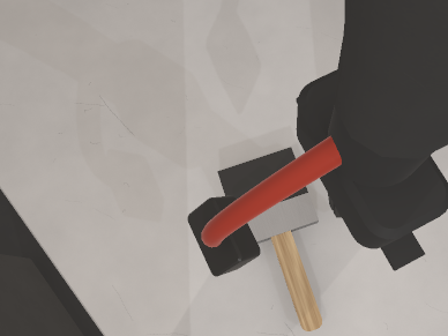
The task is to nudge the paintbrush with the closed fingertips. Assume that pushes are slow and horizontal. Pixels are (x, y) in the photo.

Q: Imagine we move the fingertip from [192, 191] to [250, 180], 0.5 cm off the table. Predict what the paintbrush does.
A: It slides, and turns clockwise by about 15° (seen from above).
